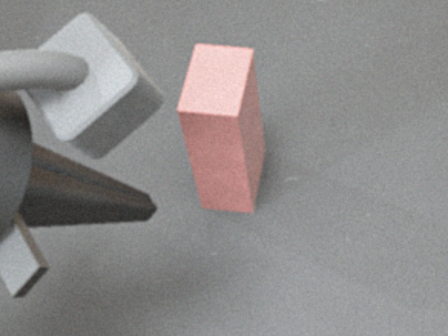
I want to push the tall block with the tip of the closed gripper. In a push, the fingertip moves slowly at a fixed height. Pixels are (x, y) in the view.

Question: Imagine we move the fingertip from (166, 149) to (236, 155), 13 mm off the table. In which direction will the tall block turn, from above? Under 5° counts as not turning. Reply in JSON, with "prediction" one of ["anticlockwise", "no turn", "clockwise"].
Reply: {"prediction": "clockwise"}
